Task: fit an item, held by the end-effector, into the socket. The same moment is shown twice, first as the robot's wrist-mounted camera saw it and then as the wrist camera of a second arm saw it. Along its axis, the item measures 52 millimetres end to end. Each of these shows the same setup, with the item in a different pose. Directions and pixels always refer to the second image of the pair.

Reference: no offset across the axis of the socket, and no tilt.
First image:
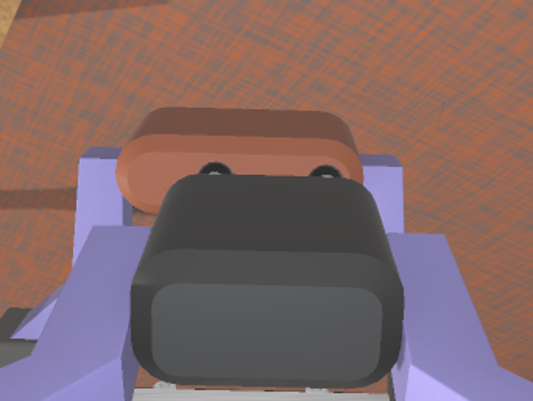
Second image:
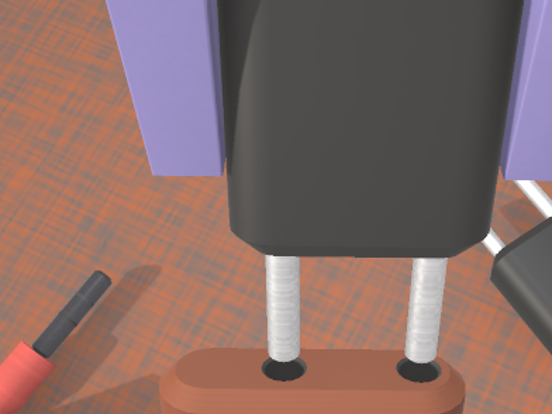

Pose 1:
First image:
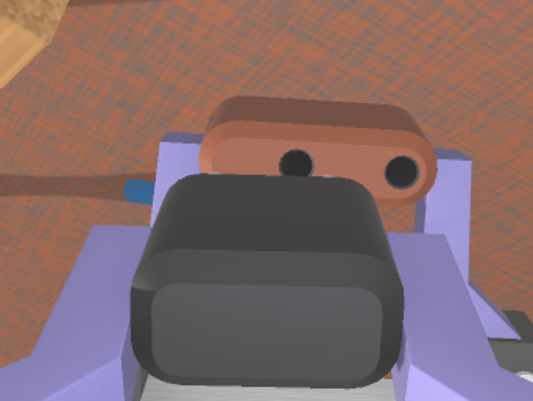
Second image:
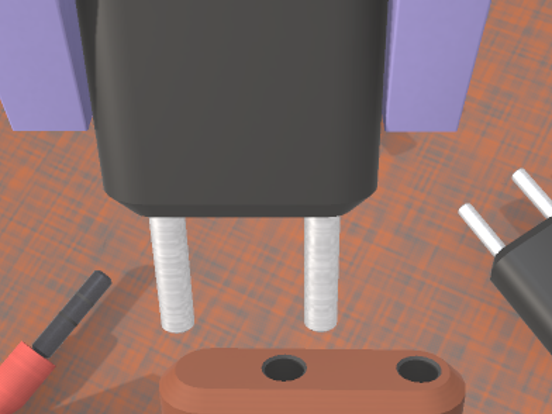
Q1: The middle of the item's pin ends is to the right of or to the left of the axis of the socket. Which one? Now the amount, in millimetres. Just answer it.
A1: left, 14.0 mm
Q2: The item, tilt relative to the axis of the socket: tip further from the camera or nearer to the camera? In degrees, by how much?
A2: 0 degrees
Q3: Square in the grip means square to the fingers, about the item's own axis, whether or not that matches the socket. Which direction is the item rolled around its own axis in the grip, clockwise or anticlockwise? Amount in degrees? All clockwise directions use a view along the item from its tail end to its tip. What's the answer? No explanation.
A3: 0 degrees
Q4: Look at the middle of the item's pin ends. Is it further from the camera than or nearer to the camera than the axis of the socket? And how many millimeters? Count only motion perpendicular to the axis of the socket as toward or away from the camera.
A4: nearer, 1.0 mm
